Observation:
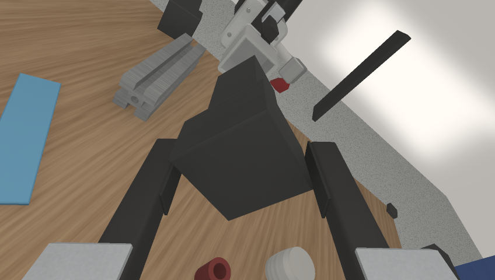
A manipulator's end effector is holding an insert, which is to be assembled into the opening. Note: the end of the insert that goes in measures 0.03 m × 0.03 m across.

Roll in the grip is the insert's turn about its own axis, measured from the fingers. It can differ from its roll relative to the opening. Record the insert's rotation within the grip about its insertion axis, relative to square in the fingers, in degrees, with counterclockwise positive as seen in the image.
+31°
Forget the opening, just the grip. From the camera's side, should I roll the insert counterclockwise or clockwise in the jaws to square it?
clockwise
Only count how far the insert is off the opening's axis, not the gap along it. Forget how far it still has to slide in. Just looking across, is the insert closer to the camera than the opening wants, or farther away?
farther away
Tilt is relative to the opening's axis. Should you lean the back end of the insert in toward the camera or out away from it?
away
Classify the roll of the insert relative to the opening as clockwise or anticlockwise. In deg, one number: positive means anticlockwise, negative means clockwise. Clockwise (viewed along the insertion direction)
-18
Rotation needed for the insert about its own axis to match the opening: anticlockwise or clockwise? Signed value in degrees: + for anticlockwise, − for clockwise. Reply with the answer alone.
+18
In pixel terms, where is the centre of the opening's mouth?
(247, 67)
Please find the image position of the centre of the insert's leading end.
(246, 83)
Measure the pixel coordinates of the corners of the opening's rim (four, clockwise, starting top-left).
(245, 39), (274, 65), (249, 91), (221, 68)
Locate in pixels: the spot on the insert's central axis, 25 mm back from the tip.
(246, 97)
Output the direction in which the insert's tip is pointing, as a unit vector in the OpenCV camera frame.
[0.01, -0.56, 0.83]
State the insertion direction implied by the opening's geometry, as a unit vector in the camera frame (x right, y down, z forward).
[0.05, -0.59, 0.80]
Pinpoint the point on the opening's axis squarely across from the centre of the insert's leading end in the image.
(245, 80)
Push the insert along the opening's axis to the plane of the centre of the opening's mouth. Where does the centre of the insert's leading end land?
(248, 69)
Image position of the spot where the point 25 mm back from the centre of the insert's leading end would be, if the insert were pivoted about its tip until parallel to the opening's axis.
(244, 98)
